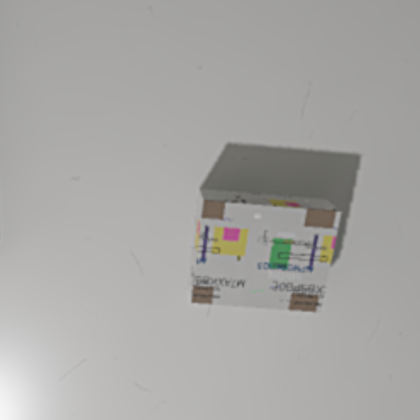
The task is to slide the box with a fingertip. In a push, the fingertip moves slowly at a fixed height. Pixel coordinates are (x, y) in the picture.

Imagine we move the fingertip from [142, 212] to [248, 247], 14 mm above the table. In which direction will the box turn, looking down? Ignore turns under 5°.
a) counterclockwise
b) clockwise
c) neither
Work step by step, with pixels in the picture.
In the picture, it goes mostly right.
The center of mass is at [259, 250].
The push's line passes through the center of mass.
Pushing right, through the center of mass, slides it with almost no turn.
Answer: c
